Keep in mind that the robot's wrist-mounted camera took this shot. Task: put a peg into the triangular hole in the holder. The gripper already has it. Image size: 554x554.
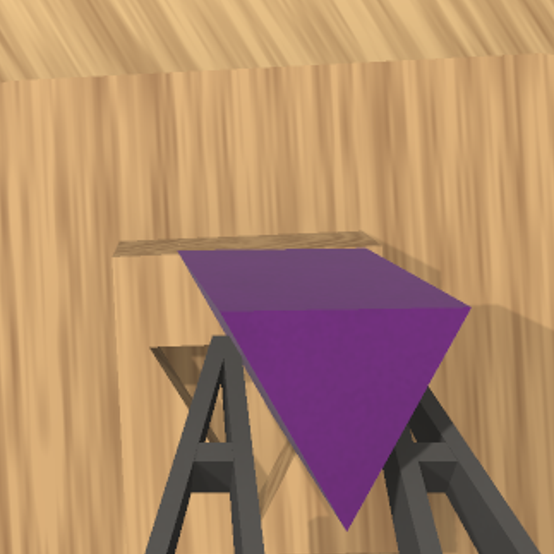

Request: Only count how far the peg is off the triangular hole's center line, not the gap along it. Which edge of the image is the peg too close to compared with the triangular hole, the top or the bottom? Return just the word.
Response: top
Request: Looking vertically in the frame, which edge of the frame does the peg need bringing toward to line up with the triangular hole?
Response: The bottom edge
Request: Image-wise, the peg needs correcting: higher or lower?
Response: Lower
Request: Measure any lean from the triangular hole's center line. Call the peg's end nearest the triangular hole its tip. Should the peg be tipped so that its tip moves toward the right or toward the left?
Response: Its tip should move toward the right.
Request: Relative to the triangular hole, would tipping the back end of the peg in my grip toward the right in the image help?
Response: No
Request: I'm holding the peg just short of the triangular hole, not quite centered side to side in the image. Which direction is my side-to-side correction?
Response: Leftward.
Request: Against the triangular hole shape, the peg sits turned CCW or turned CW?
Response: CW
